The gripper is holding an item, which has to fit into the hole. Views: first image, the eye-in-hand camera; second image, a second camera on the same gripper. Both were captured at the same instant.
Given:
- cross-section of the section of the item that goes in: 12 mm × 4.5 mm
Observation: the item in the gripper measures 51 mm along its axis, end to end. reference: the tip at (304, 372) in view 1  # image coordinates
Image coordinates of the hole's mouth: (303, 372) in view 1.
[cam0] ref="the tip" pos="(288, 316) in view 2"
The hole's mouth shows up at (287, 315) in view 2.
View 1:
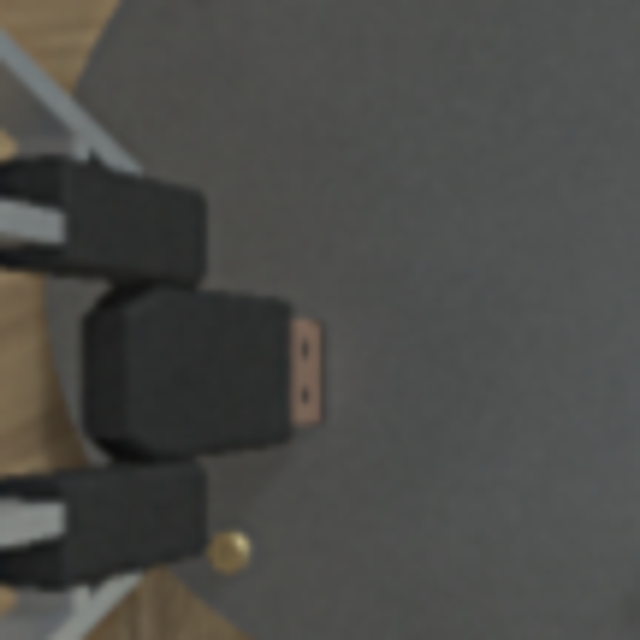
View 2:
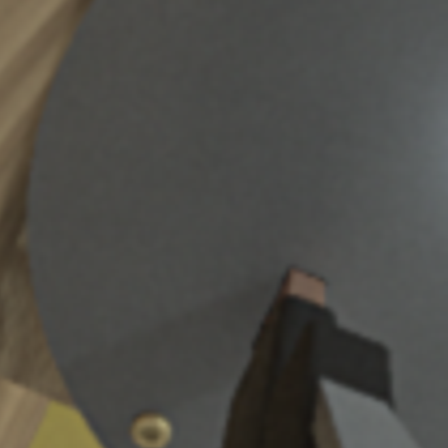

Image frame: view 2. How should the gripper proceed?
It's lined up and straight, so push it straight in.
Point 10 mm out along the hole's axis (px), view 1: (273, 372)
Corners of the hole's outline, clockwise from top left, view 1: (284, 321), (322, 320), (322, 424), (284, 423)
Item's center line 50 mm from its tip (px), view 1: (109, 373)
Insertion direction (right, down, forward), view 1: [0.41, 0.00, 0.91]
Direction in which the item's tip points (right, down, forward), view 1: [0.41, 0.00, 0.91]
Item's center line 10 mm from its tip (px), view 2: (284, 353)
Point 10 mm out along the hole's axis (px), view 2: (283, 352)
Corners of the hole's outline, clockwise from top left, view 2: (289, 265), (327, 280), (286, 364), (249, 349)
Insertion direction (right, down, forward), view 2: [0.00, -0.21, 0.98]
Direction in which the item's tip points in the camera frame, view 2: [0.00, -0.22, 0.98]
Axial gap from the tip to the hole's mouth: 0.2 mm
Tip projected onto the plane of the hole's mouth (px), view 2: (288, 315)
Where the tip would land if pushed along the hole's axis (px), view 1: (304, 372)
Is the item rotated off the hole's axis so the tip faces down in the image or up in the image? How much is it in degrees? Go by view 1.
0°
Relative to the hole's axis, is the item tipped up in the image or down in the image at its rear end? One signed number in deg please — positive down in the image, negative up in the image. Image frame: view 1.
0
